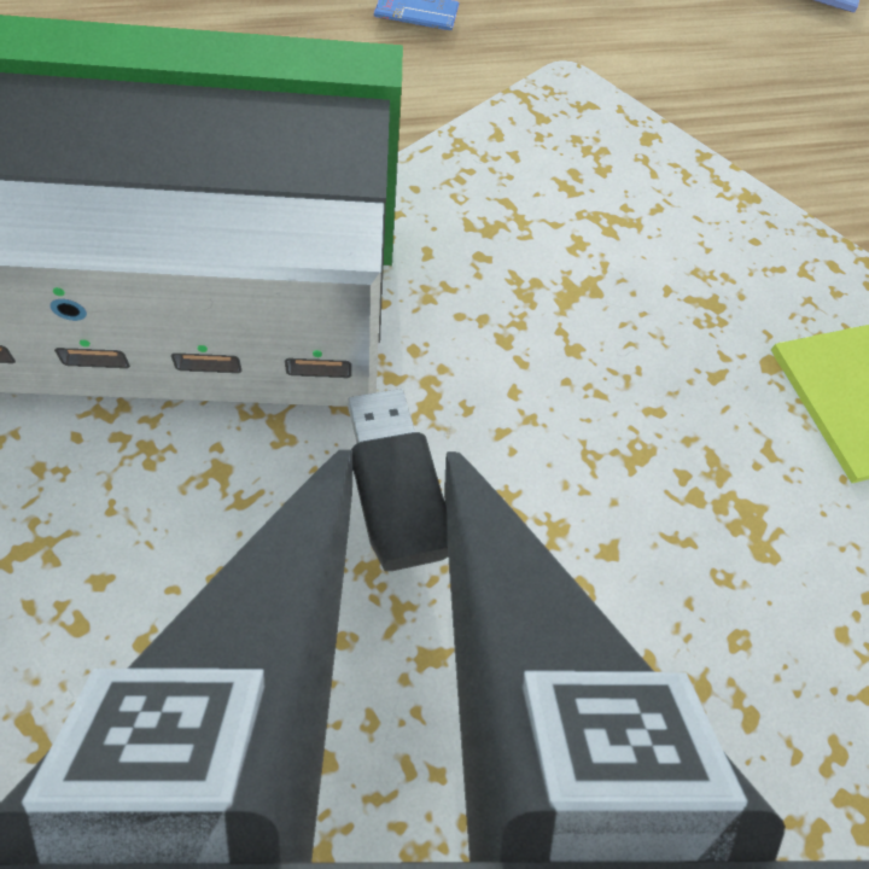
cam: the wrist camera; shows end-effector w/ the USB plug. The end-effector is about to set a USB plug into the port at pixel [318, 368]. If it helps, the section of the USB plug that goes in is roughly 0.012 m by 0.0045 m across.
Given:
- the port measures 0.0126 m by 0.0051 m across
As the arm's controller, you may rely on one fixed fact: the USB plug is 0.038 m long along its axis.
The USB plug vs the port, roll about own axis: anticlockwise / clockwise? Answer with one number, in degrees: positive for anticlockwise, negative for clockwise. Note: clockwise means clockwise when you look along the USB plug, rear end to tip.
-1

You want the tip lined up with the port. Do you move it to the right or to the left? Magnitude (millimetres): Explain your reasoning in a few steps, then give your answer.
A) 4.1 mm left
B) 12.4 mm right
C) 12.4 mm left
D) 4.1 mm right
Tip at [375, 397], port at [318, 368]
Gap along the axis ≈ 3.2 mm
Pushed straight in, it lands at [375, 385]
Its miss has a component of 58.3 px to the right
Scale that way ≈ 4.71 px/mm
Offset = 58.3 / 4.71 = 12.4 mm
Final answer: C

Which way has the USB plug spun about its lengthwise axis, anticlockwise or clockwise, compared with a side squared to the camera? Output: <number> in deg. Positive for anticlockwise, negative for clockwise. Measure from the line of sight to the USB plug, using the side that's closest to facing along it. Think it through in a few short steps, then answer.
Across its tip, its midline runs from [348, 402] to [402, 393]
Square to the camera, that would run from [348, 404] to [402, 391]
So it's rolled about 9° clockwise
Final answer: -9

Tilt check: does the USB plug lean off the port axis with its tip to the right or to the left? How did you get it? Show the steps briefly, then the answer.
Tip at [375, 397]
30 mm back along its center line: [407, 523]
If it were straight, that would be at [370, 526]
The difference has a component of 37.4 px to the right
At about 5.08 px/mm, that's 37.4 / 5.08 = 7.4 mm
Its rear end leans asin(7.4 / 30) = 14° that way, so its tip points to the left
Final answer: left

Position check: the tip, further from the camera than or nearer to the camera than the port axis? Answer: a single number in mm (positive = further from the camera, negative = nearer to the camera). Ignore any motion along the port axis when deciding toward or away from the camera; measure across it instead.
5.0

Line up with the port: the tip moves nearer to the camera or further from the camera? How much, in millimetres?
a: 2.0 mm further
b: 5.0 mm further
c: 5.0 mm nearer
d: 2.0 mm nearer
c

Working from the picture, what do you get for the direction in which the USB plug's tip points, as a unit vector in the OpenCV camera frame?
[-0.25, -0.85, 0.46]
